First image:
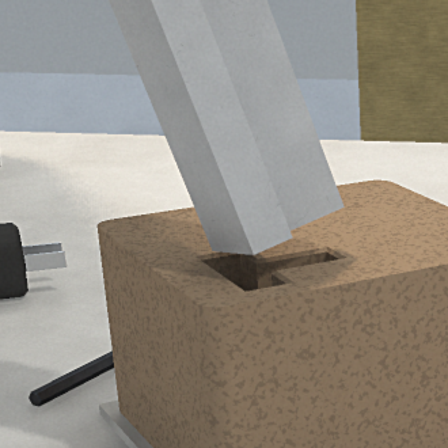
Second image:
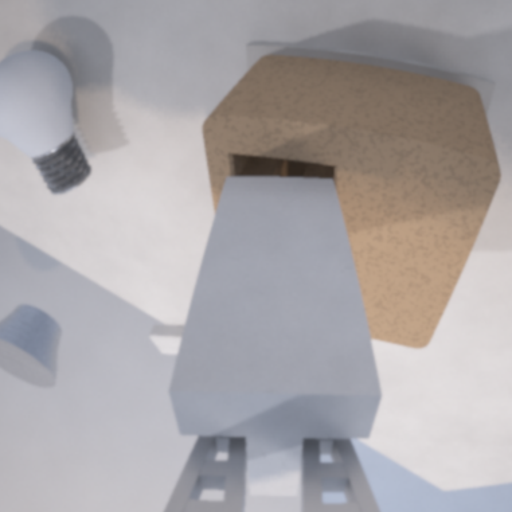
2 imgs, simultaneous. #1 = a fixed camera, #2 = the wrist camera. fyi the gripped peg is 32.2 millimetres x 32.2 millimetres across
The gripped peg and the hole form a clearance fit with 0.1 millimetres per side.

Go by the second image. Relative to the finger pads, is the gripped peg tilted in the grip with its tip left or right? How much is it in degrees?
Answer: 0°
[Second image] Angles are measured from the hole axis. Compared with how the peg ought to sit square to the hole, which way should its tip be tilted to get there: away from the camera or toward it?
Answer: Toward it
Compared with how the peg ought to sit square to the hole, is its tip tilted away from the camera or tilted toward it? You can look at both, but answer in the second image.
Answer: Away from the camera
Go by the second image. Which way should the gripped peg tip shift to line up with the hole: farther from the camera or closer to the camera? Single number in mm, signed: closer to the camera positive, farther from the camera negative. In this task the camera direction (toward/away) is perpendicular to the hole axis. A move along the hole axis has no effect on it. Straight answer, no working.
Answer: 2
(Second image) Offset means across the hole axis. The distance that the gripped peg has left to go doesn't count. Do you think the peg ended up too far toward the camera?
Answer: No
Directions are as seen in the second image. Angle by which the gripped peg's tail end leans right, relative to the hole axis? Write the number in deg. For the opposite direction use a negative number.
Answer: 9
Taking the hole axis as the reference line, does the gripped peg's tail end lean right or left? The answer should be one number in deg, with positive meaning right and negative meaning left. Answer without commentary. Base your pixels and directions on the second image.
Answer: 9
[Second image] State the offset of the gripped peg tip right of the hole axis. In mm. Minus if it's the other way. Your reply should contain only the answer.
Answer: 2
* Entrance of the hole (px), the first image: [279, 262]
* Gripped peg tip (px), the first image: [285, 229]
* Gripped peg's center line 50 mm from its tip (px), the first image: [213, 45]
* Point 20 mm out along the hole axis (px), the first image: [275, 189]
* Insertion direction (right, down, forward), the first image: [0.00, 0.91, 0.41]
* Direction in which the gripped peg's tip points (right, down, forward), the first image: [0.32, 0.89, 0.32]
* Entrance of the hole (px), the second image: [282, 200]
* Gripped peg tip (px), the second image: [278, 223]
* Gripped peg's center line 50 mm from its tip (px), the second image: [276, 321]
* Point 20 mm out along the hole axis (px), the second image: [266, 239]
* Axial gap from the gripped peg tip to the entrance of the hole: 8 mm
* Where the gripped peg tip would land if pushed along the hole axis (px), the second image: [285, 207]
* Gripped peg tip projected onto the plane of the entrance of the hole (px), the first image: [287, 260]
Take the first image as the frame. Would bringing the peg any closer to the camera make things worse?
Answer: No
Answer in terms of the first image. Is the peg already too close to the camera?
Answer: No
